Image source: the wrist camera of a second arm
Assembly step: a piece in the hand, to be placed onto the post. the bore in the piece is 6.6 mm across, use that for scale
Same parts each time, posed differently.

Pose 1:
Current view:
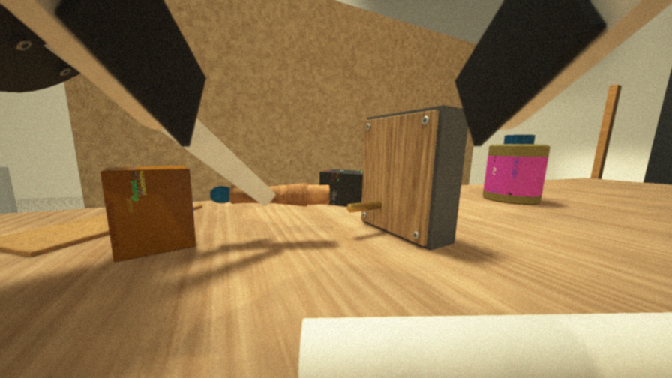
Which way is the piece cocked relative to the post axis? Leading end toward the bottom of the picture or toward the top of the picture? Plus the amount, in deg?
Down, 6°
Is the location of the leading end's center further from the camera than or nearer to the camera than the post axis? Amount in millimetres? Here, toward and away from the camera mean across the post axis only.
Nearer, 1 mm
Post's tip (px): [348, 208]

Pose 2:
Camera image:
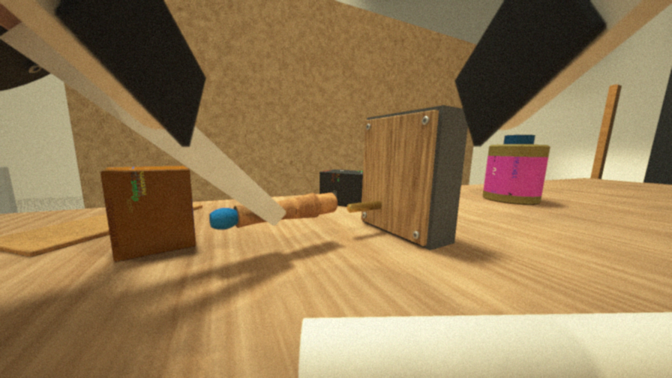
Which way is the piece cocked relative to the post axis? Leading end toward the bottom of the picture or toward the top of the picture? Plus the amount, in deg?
Up, 2°
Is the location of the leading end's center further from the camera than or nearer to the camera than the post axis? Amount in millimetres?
Nearer, 1 mm
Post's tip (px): [348, 208]

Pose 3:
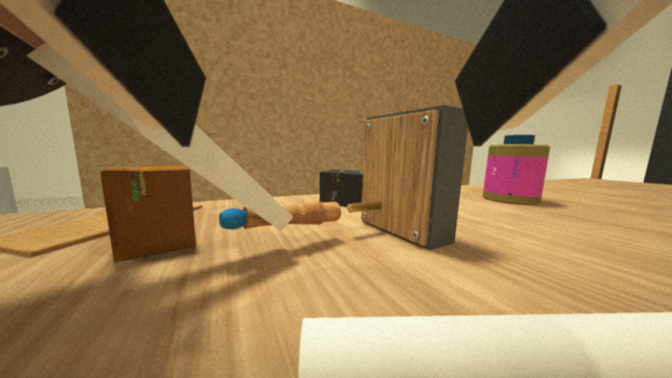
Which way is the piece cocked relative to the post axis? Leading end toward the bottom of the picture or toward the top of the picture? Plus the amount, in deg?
Down, 3°
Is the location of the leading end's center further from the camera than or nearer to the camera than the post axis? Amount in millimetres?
Further, 3 mm
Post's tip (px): [348, 208]

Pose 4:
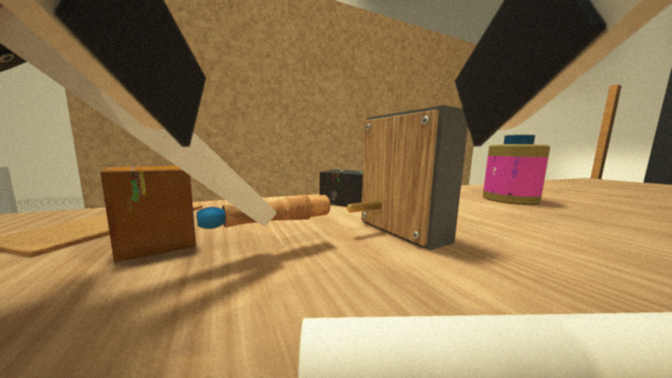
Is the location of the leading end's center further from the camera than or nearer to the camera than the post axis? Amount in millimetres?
Nearer, 1 mm
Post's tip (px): [348, 208]

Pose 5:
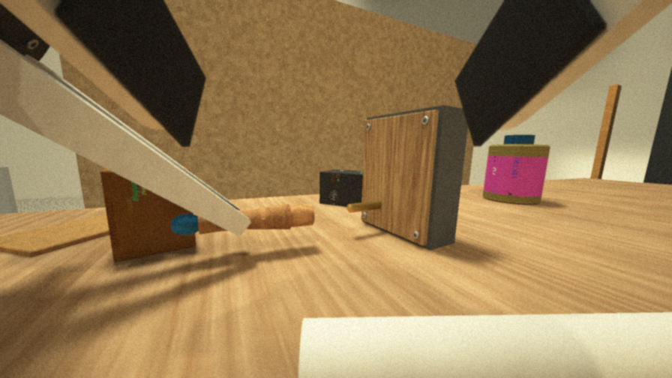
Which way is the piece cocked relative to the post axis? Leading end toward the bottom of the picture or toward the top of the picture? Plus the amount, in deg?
Down, 3°
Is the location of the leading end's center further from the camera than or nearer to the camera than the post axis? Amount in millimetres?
Nearer, 3 mm
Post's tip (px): [348, 208]

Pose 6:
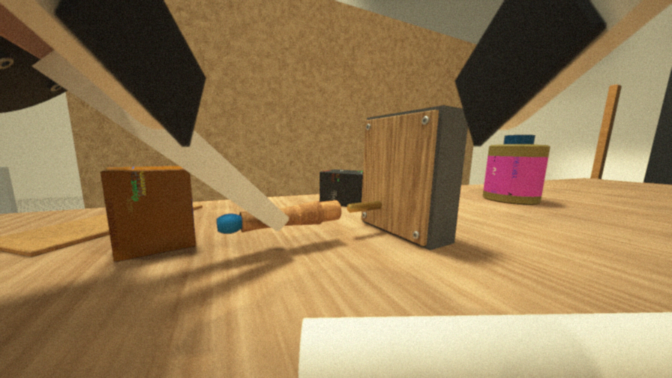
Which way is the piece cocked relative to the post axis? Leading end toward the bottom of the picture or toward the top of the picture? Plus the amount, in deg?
0°
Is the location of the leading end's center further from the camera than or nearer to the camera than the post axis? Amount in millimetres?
0 mm
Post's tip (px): [348, 208]

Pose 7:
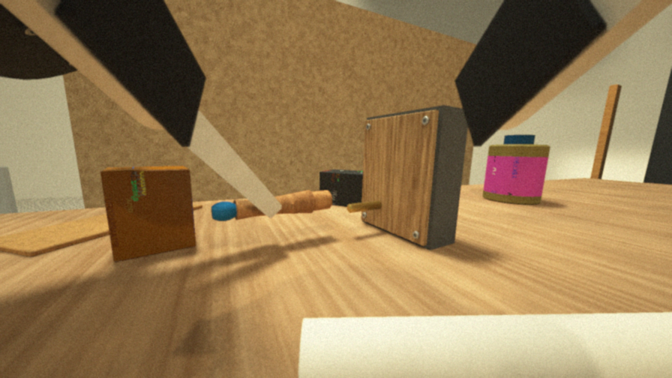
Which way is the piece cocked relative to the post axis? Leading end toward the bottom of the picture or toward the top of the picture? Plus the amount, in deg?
Up, 1°
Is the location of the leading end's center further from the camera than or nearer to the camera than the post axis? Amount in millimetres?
Further, 8 mm
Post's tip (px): [348, 208]

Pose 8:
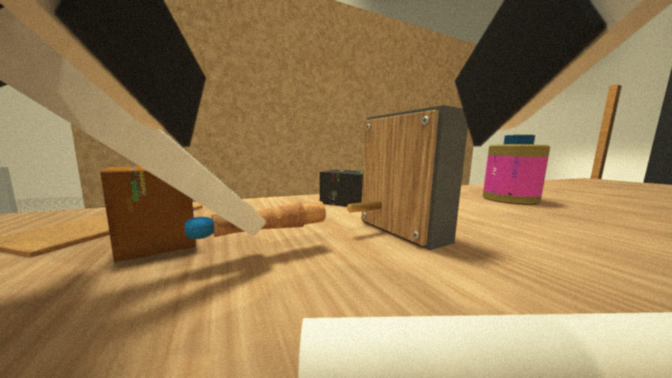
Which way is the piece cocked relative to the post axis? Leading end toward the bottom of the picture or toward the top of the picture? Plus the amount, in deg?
0°
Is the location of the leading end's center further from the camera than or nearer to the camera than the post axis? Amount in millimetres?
Nearer, 4 mm
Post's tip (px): [348, 208]
